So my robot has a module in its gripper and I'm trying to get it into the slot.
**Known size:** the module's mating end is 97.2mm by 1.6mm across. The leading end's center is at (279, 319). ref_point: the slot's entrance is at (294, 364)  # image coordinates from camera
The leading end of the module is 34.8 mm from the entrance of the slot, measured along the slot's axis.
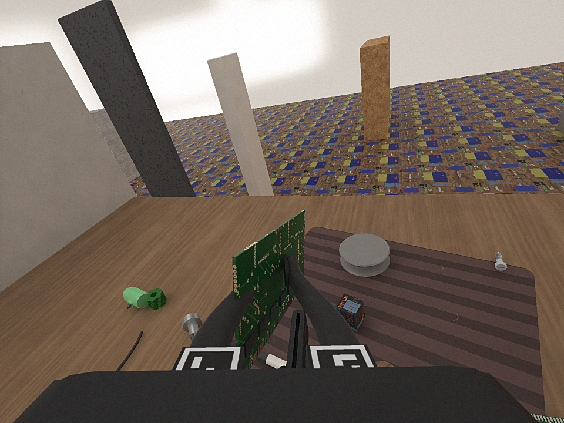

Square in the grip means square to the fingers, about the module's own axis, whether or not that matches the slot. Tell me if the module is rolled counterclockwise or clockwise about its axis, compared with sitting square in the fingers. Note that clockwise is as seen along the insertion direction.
Clockwise
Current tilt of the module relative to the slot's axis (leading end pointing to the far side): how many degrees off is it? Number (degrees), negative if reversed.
-4
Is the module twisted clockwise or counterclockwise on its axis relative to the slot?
Clockwise
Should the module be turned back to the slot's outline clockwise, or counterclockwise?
counterclockwise
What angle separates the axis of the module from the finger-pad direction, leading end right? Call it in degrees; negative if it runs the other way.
0
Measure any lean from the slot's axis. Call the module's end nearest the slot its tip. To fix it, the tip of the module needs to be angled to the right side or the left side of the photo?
It needs to be angled to the right side.
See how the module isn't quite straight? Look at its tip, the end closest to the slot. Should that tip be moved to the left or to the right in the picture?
Right
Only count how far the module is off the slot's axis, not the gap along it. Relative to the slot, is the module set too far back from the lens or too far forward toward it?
Too far forward toward the lens, 1.4 mm.
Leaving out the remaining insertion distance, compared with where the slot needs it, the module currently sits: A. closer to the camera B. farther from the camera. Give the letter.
A
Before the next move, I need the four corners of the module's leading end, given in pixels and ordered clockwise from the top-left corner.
(300, 284), (302, 284), (243, 380), (239, 379)
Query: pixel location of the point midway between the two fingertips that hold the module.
(274, 260)
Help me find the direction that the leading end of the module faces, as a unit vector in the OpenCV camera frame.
[0.00, 0.98, 0.19]
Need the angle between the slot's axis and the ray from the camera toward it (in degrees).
45
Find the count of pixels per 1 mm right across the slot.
1.6
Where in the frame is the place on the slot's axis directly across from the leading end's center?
(285, 316)
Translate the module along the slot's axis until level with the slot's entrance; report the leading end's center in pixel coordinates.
(289, 367)
